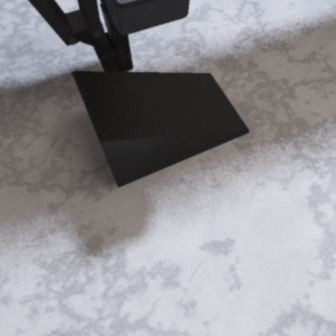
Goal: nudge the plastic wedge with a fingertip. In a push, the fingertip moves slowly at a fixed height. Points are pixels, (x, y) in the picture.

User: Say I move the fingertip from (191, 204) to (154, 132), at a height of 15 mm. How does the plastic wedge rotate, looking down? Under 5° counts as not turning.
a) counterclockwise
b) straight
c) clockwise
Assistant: b
